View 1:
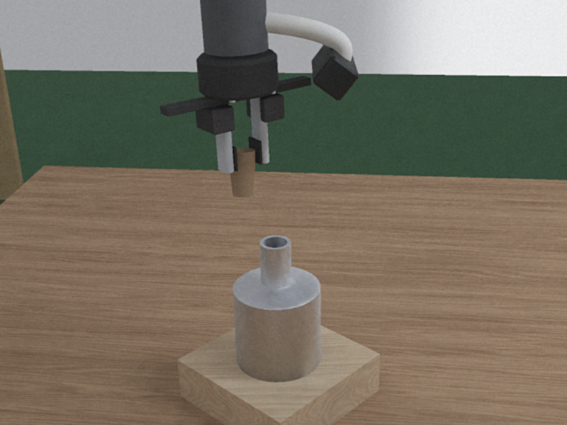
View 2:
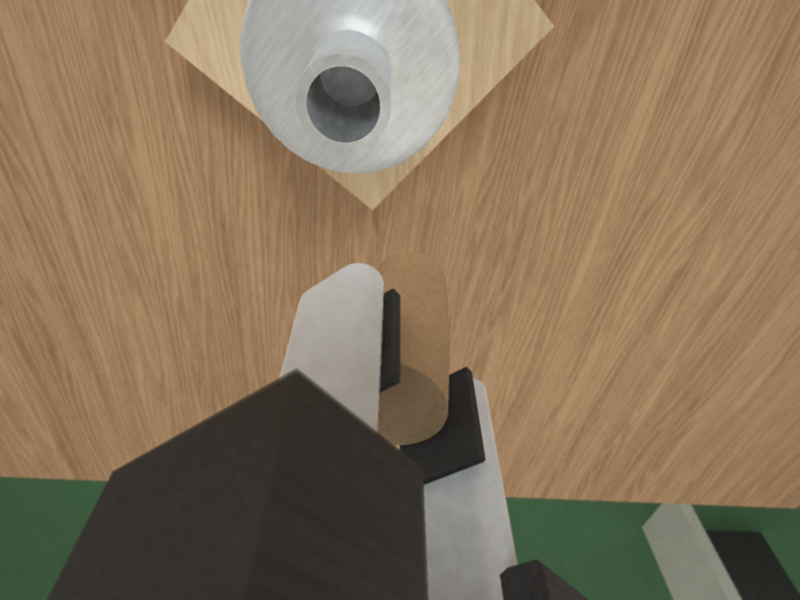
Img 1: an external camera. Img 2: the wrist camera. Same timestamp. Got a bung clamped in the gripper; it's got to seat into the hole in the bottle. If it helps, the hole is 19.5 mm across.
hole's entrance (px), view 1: [275, 242]
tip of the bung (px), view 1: [242, 194]
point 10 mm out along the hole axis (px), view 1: [274, 231]
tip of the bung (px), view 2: [410, 282]
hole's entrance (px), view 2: [343, 106]
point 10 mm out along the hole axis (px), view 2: [340, 118]
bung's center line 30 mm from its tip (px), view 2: [389, 385]
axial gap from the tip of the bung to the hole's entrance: 48.7 mm
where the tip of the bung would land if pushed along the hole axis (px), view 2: [403, 186]
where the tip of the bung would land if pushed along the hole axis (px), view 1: [245, 251]
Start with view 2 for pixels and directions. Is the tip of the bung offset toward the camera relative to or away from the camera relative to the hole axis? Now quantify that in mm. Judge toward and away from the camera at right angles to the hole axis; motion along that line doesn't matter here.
away, 21.7 mm
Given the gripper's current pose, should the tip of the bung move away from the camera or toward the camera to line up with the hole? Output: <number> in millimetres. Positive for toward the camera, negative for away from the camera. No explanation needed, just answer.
+21.7
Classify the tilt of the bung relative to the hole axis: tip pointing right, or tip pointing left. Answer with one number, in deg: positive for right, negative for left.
+9
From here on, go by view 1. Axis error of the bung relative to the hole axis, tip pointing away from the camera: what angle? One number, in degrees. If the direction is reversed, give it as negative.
-9
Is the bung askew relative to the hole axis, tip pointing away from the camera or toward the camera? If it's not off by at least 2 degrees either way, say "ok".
toward
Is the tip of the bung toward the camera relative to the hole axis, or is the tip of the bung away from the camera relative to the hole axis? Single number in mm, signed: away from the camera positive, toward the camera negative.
-14.6
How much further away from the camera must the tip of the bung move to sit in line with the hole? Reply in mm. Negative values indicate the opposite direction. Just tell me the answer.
+14.6
